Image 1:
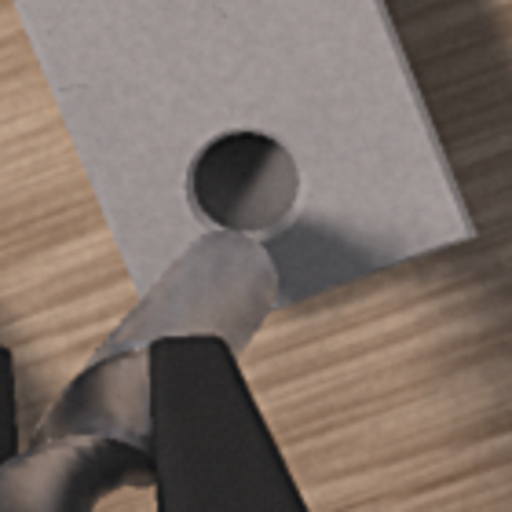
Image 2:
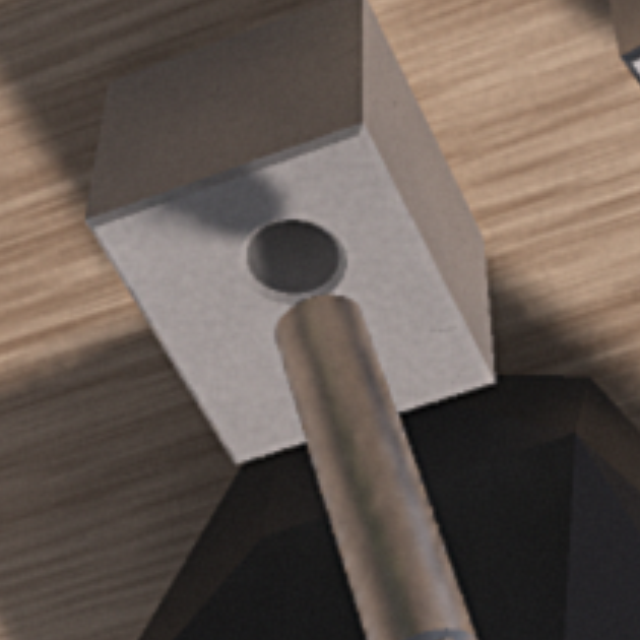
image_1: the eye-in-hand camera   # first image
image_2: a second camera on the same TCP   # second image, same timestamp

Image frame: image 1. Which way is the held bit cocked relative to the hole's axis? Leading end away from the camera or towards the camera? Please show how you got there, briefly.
Leading end at [228, 279]
30 mm back along its center line: [131, 406]
If it were straight, that would be at [274, 510]
The difference has a component of 116.5 px towards the camera
At about 17.51 px/mm, that's 116.5 / 17.51 = 6.7 mm
Its tail end leans asin(6.7 / 30) = 13° that way, so its leading end points away from the camera
So: away
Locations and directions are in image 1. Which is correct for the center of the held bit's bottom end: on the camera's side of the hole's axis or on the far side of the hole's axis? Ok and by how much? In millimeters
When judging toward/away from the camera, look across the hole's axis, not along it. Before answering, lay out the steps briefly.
Image 1: leading end at [228, 279], hole at [246, 185]
Image 2: leading end at [316, 319], hole at [292, 261]
Let g be the gap along the axis, d the offset away from image 1's camera, and s the offset to the right in image 1
s ≈ -2.6 mm
In image 1 it looks 5.5 mm out along the axis: 0.37 g + 0.93 d + 0.02 s = 5.5
In image 2 it looks 4.1 mm out along the axis: 0.61 g - 0.76 d + 0.22 s = 4.1
Solving: g = 10.1 mm, d = 2.0 mm
So: 2.0 mm to the far side
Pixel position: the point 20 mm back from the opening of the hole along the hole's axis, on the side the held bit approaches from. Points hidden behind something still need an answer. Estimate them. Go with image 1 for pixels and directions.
[276, 308]
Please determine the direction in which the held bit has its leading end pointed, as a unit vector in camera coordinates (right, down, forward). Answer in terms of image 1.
[0.29, 0.00, 0.96]
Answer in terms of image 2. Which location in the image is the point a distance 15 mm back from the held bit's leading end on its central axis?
[370, 482]
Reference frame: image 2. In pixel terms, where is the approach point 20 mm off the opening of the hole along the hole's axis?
[285, 437]
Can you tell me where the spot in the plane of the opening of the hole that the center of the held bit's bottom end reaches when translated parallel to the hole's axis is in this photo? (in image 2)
[318, 236]
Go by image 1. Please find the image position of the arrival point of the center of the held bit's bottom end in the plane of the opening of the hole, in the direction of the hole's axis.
[216, 219]
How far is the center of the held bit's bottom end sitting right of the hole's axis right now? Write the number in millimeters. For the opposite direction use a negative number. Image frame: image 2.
1.9
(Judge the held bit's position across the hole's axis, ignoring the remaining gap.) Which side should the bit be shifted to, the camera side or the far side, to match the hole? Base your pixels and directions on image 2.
The far side, 2.6 mm.
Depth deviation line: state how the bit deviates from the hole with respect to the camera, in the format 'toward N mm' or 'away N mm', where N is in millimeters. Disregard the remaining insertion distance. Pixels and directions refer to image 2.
toward 2.6 mm
